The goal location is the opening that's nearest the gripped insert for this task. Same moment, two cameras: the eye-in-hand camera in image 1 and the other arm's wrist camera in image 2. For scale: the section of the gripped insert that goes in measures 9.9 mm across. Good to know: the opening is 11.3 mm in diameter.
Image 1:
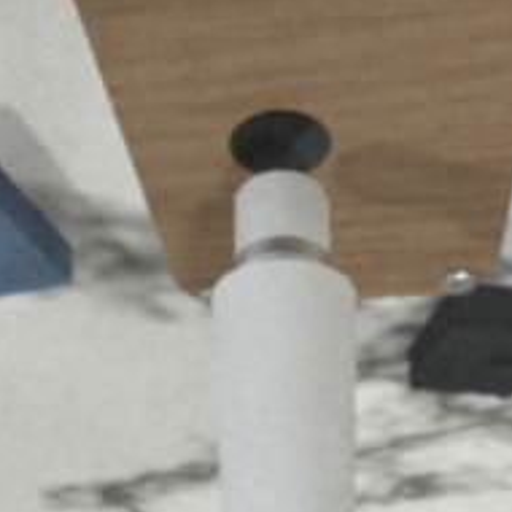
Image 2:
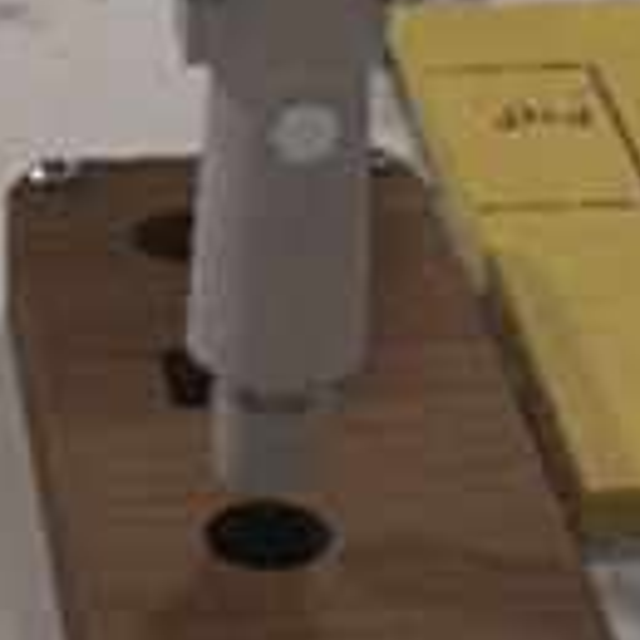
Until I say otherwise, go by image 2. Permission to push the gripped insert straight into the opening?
Yes. It's lined up and straight, so guide it straight in.
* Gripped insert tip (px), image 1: (281, 199)
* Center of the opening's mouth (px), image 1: (280, 145)
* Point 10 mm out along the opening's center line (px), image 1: (282, 223)
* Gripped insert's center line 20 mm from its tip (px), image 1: (285, 367)
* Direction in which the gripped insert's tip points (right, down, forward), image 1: [-0.02, -0.95, 0.32]
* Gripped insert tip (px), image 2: (270, 466)
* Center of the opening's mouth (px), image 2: (267, 535)
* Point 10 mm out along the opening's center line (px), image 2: (272, 436)
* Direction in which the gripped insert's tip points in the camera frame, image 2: [-0.01, 0.77, 0.64]
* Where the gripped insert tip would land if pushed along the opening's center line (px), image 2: (267, 535)
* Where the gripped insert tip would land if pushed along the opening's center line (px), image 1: (280, 145)
